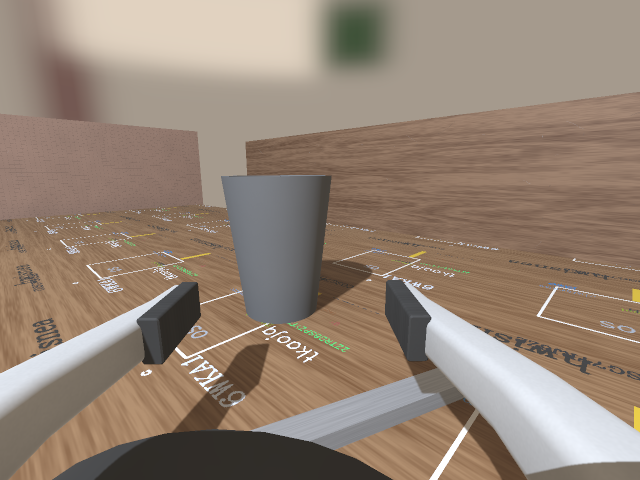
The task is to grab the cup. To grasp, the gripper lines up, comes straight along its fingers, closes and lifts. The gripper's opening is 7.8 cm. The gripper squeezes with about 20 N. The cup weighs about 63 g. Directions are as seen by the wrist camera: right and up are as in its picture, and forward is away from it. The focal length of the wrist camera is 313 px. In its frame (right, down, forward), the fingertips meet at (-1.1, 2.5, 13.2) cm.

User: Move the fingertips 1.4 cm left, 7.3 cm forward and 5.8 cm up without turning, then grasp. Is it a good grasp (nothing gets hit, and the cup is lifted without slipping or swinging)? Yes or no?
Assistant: Yes

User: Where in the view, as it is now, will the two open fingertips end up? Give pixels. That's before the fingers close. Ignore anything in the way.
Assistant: (221, 190) and (340, 189)

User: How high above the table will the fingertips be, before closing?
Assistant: 8.7 cm

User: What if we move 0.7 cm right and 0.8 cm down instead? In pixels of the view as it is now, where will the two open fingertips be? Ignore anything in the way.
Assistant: (215, 319) and (400, 317)

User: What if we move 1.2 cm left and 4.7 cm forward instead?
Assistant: (210, 283) and (347, 282)

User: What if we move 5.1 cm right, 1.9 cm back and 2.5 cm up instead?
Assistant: (321, 238) and (536, 237)

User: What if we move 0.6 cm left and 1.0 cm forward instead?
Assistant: (195, 295) and (368, 293)

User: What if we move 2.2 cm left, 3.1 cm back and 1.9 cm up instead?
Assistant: (92, 260) and (336, 258)

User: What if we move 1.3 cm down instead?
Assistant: (199, 329) and (385, 327)

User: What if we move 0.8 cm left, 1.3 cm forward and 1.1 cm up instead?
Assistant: (194, 270) and (363, 269)

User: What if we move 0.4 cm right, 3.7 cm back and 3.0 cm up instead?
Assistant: (165, 222) and (422, 220)
